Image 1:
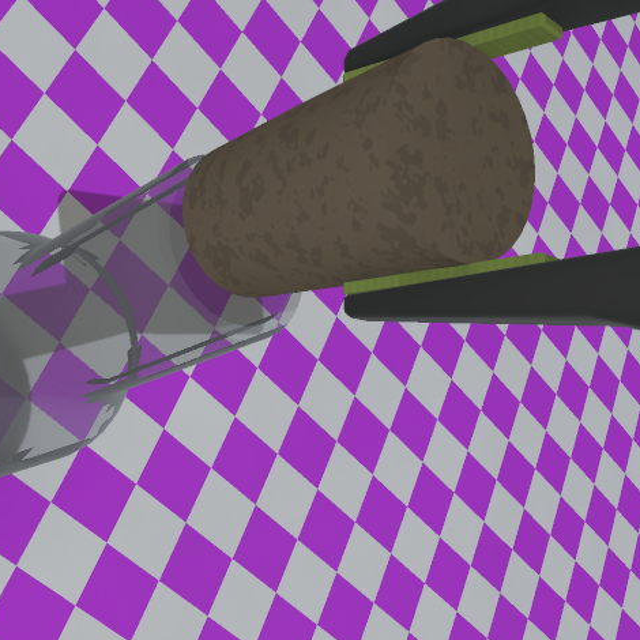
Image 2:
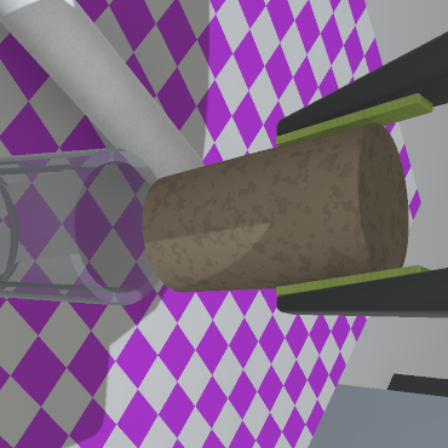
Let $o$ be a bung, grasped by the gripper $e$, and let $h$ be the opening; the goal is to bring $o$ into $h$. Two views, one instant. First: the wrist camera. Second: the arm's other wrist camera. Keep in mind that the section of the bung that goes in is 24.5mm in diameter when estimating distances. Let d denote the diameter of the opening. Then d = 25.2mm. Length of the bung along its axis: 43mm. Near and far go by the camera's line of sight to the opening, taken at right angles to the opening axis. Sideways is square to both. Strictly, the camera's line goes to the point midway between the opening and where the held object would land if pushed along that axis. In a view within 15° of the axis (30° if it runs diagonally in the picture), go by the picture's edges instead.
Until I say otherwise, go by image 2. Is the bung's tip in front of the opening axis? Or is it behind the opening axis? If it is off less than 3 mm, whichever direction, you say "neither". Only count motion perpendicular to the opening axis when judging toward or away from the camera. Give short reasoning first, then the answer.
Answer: Image 2: tip at (176, 235), opening at (122, 228)
Image 1: tip at (245, 222), opening at (234, 247)
Let g be the gap along the axis, d the offset away from image 2's camera, and s the offset downward in image 2
s ≈ 1.2 mm
In image 2 it looks 10.5 mm out along the axis: 0.73 g + 0.68 d = 10.5
In image 1 it looks 3.1 mm out along the axis: 0.71 g - 0.68 d + 0.18 s = 3.1
Solving: g = 9.3 mm, d = 5.5 mm
Final answer: Behind
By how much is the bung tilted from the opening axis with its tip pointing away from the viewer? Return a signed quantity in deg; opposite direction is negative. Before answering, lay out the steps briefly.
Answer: If it were straight, the bung would be seen about 51° from end-on
It's seen about 57° from end-on
Its back end leans 57 - 51 = 6° away from the viewer, so its tip points toward the viewer
Final answer: -6
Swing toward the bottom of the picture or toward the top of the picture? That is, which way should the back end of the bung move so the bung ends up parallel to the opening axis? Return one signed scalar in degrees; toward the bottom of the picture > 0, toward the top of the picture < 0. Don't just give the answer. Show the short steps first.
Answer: Tip at (176, 235)
30 mm back along its center line: (315, 214)
If it were straight, that would be at (308, 235)
The difference has a component of 21.8 px toward the top of the picture
At about 5.86 px/mm, that's 21.8 / 5.86 = 3.7 mm
Its back end leans asin(3.7 / 30) = 7° that way, so its tip points toward the bottom of the picture
Final answer: 7
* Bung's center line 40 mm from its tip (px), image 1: (446, 158)
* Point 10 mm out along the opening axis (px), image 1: (276, 227)
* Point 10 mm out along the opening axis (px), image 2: (160, 228)
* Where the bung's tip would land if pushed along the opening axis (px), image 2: (140, 235)
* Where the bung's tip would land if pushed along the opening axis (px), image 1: (206, 241)
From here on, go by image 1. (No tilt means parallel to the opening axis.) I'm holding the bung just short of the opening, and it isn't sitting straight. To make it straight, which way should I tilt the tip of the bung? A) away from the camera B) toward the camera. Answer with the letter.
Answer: B
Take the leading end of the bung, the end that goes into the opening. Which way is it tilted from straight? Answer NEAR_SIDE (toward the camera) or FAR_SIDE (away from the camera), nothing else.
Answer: FAR_SIDE
